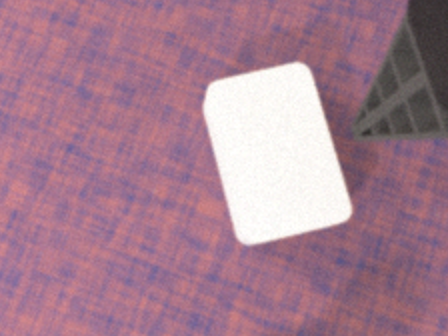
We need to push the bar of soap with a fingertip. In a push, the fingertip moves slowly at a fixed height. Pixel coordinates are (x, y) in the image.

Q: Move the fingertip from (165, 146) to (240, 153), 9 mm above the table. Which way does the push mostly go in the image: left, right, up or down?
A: right

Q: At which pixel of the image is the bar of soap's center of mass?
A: (272, 155)

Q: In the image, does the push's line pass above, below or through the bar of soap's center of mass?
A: Through it

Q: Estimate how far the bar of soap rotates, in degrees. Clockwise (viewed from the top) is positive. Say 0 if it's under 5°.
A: 0
